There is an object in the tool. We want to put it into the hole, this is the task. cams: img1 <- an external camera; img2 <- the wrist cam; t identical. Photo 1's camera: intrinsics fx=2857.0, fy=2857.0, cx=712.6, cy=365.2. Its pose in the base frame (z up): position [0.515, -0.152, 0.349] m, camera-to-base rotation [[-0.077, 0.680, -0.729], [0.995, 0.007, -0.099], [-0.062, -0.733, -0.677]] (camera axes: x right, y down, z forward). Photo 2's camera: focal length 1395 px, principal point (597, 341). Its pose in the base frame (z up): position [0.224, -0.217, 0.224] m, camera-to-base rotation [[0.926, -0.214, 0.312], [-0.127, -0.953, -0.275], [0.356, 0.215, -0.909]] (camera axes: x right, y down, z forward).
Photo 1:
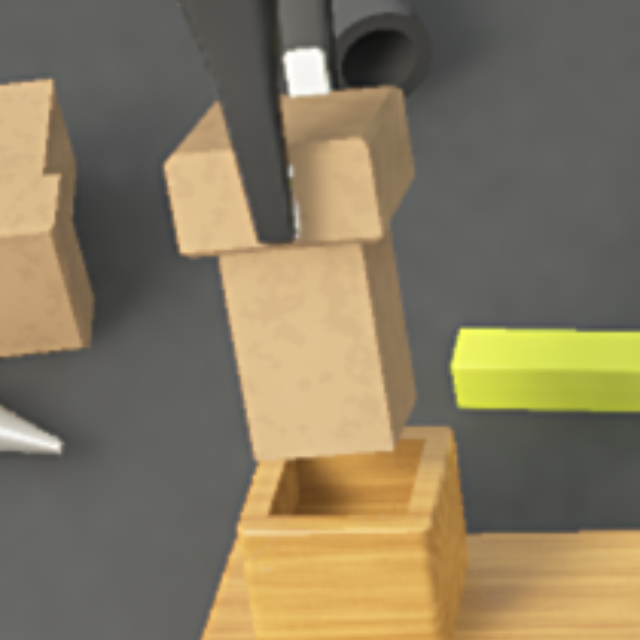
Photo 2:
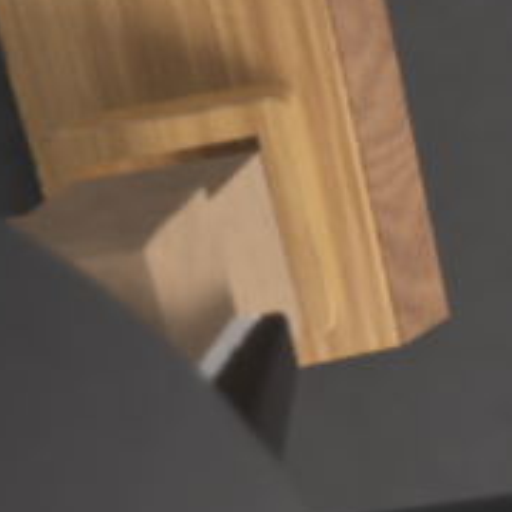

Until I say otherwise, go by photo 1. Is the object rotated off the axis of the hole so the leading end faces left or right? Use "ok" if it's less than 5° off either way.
ok
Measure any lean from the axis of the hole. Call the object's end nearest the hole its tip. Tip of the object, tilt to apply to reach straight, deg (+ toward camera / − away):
-10.6°
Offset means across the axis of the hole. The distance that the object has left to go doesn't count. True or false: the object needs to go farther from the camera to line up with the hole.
True
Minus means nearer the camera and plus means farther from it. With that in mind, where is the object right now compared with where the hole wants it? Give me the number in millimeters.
-1 mm
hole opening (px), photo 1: (347, 477)
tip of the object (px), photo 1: (337, 428)
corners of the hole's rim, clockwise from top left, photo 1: (291, 440), (426, 438), (406, 514), (266, 517)
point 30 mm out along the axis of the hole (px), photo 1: (322, 293)
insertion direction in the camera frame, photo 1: [0.05, 0.86, 0.51]
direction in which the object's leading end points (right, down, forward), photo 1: [0.11, 0.93, 0.35]
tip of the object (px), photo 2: (191, 255)
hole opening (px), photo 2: (189, 239)
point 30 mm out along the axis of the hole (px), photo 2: (149, 303)
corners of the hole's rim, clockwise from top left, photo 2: (74, 168), (257, 134), (298, 306), (122, 341)
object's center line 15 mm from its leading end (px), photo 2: (148, 302)
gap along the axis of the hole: 0.9 cm
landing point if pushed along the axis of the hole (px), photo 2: (200, 238)
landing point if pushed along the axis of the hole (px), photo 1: (345, 481)
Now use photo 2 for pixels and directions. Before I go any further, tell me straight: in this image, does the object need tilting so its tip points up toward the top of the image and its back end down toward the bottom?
No
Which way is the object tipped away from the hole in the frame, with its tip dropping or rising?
rising
